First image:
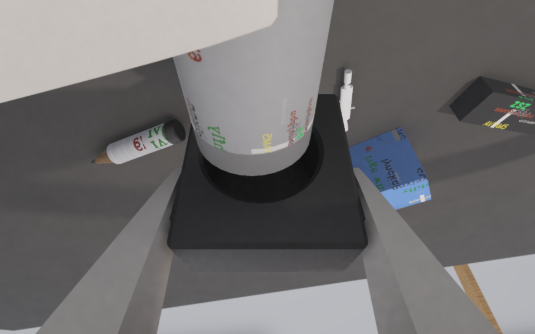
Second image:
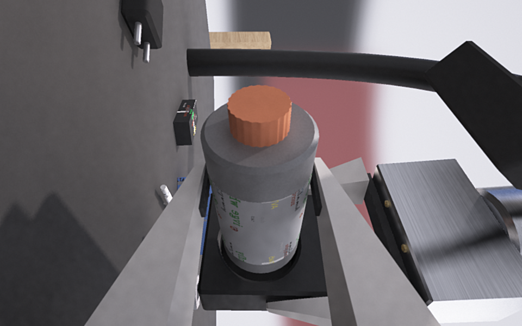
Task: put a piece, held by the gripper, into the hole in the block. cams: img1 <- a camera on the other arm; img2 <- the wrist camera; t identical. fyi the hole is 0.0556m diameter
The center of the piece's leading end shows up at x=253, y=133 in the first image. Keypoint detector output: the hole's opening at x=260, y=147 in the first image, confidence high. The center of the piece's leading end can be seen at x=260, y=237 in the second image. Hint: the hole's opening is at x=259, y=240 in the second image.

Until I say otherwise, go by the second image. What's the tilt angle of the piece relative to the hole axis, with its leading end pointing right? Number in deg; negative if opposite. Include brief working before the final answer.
Leading end at x=260, y=237
50 mm back along its center line: x=260, y=193
If it were straight, that would be at x=267, y=193
The difference has a component of 6.8 px left
At about 1.85 px/mm, that's 6.8 / 1.85 = 3.7 mm
Its tail end leans asin(3.7 / 50) = 4° that way, so its leading end points right
Answer: 4

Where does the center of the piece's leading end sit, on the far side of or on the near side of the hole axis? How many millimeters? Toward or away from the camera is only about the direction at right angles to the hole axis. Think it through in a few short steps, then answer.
The second image: leading end at x=260, y=237, hole at x=259, y=240
The first image: leading end at x=253, y=133, hole at x=260, y=147
Let g be the gap along the axis, d the offset away from the second image's camera, and s the offset to the right in the second image
s ≈ 0.4 mm
In the second image it looks 1.8 mm out along the axis: 0.46 g + 0.89 d = 1.8
In the first image it looks 6.0 mm out along the axis: 0.62 g - 0.14 d - 0.77 s = 6.0
Solving: g = 9.5 mm, d = -2.9 mm
Answer: 2.9 mm to the near side

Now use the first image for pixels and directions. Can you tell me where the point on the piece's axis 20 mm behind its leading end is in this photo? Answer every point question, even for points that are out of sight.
x=252, y=97

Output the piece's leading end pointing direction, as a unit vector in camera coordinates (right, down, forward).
[0.00, 0.62, 0.78]

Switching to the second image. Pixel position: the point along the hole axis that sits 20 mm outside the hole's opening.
x=261, y=225

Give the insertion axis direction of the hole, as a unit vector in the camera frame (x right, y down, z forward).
[-0.07, 0.68, 0.73]

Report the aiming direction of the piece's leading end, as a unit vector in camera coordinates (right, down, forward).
[0.00, 0.68, 0.73]

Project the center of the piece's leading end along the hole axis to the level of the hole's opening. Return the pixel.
x=259, y=243

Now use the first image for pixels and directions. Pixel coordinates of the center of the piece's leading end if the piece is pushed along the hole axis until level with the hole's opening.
x=254, y=147
